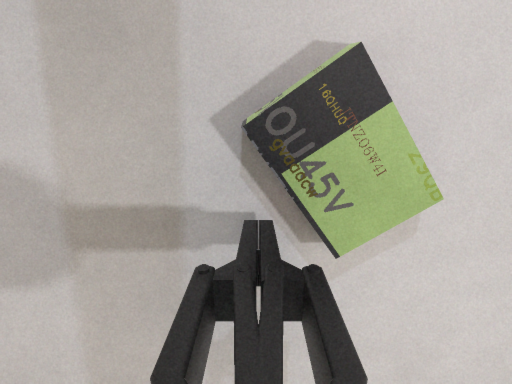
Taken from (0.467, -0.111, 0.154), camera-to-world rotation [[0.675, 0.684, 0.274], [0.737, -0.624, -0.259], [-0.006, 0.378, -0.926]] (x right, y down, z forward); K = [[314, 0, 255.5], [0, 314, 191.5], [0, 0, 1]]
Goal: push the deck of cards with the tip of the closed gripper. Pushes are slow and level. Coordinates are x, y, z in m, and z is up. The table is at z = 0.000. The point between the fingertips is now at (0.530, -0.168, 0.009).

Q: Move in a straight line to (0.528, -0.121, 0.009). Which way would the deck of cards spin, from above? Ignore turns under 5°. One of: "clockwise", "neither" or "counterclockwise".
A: neither

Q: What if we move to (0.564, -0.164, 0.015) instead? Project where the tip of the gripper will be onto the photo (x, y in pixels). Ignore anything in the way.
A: (306, 277)

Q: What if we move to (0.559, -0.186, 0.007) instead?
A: (268, 285)
